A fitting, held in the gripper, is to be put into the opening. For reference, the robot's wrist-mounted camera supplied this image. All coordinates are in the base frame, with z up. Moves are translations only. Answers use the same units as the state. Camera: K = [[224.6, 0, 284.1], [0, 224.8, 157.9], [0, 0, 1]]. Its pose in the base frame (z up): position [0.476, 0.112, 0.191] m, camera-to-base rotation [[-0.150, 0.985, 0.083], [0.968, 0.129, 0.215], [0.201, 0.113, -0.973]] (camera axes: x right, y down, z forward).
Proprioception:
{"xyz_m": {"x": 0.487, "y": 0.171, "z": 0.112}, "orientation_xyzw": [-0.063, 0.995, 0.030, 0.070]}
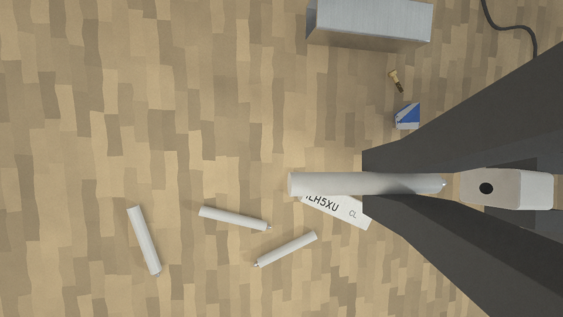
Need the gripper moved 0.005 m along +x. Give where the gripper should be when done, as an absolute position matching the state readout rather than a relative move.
{"x": 0.492, "y": 0.171, "z": 0.112}
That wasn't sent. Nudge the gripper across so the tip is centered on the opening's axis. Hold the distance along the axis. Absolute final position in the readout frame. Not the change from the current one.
{"x": 0.488, "y": 0.171, "z": 0.112}
